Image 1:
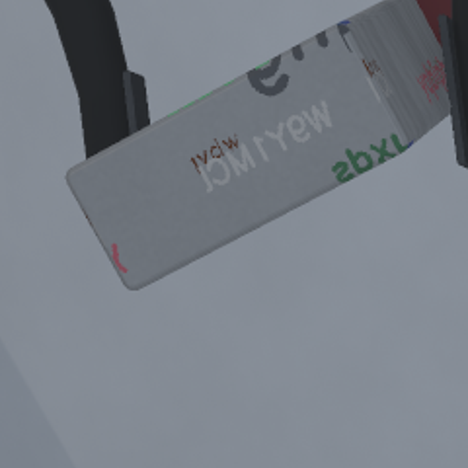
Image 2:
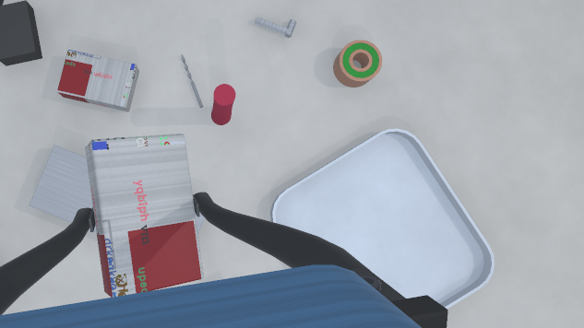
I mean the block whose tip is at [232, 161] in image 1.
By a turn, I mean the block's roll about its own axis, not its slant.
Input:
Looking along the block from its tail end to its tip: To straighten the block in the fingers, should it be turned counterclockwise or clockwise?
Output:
counterclockwise

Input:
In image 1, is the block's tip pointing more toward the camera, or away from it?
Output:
toward
